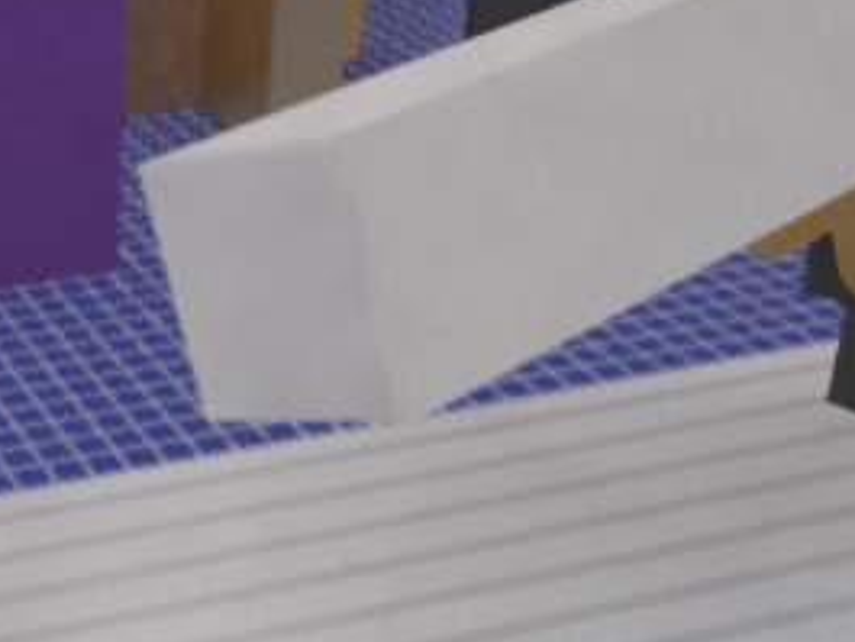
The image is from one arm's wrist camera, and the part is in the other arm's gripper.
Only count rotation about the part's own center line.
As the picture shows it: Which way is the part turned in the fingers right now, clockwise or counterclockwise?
counterclockwise

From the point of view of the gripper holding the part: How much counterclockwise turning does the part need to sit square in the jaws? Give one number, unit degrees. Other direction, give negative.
+23
